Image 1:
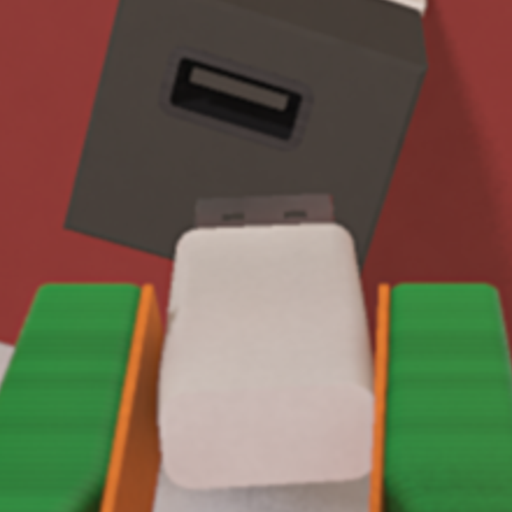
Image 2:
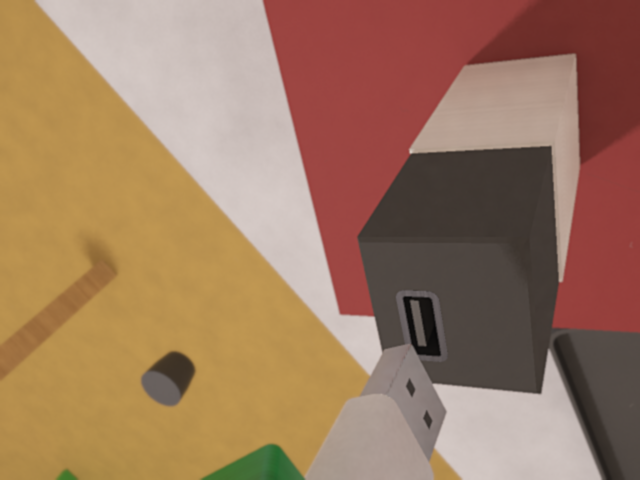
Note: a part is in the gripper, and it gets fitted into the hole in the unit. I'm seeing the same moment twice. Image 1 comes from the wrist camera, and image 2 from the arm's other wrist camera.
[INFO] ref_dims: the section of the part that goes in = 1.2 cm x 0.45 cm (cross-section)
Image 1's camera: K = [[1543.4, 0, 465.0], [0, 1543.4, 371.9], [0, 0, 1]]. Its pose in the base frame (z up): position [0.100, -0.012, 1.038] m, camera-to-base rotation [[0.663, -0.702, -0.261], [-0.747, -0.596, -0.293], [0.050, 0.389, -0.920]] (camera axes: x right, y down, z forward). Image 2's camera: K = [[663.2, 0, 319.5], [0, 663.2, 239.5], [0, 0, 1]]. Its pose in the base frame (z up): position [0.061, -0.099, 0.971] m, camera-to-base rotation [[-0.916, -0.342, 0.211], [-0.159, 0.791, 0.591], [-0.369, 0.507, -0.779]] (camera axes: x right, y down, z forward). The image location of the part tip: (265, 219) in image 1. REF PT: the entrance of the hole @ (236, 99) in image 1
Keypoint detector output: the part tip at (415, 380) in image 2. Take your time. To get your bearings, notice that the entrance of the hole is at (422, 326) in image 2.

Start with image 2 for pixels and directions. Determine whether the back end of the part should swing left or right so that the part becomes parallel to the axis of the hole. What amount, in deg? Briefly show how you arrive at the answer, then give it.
Leading end at (415, 380)
10 mm back along its center line: (395, 427)
If it were straight, that would be at (396, 432)
The difference has a component of 2.6 px left
At about 7.96 px/mm, that's 2.6 / 7.96 = 0.3 mm
Its back end leans asin(0.3 / 10) = 2° that way, so its leading end points right
Answer: 2° right
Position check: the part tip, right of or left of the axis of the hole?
right
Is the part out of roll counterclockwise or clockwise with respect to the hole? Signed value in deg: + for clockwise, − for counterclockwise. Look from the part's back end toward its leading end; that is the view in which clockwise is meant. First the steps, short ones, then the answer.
Across its leading end, its midline runs from (402, 383) to (430, 377)
Matched to the hole, that would run from (400, 378) to (431, 381)
So it's rolled about 19° counterclockwise
Answer: -19
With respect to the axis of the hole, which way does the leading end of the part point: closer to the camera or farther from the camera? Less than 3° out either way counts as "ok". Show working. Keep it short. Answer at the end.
If it were straight, the part would be seen about 45° from end-on
It's seen about 41° from end-on
Its back end leans 45 - 41 = 4° closer to the camera, so its leading end points farther from the camera
Answer: farther
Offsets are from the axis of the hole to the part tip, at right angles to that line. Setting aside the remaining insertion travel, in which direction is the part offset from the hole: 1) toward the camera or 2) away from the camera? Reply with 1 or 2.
1
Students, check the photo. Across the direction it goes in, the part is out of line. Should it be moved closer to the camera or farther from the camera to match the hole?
Farther
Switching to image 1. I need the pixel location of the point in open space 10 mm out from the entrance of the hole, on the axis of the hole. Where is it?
(227, 123)
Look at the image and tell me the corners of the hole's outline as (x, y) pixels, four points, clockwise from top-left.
(180, 55), (304, 94), (290, 142), (167, 104)
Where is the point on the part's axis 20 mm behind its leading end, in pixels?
(267, 301)
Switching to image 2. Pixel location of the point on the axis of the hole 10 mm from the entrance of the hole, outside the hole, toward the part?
(406, 365)
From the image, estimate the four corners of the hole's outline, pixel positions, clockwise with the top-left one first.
(402, 295), (432, 296), (441, 356), (413, 354)
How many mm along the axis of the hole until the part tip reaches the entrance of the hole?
19.5 mm
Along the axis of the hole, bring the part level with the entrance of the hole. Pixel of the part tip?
(446, 300)
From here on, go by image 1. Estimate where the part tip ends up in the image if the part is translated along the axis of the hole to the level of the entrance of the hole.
(278, 162)
